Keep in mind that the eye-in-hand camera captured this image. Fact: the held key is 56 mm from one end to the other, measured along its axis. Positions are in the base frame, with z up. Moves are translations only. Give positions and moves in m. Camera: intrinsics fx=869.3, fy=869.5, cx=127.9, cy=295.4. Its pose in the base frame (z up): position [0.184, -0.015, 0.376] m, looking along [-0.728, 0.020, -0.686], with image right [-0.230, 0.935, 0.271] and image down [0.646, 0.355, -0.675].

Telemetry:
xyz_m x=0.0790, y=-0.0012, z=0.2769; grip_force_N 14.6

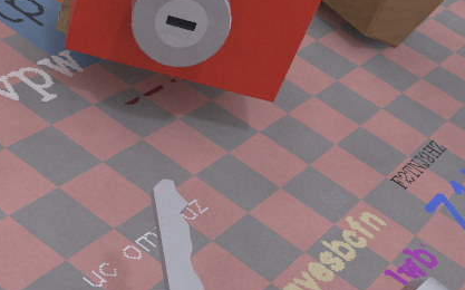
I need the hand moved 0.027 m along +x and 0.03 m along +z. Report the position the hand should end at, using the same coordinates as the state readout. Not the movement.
x=0.1060, y=-0.0012, z=0.3069
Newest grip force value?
14.6 N
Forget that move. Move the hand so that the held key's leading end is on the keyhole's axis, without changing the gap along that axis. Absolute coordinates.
x=0.0781, y=0.0025, z=0.2797
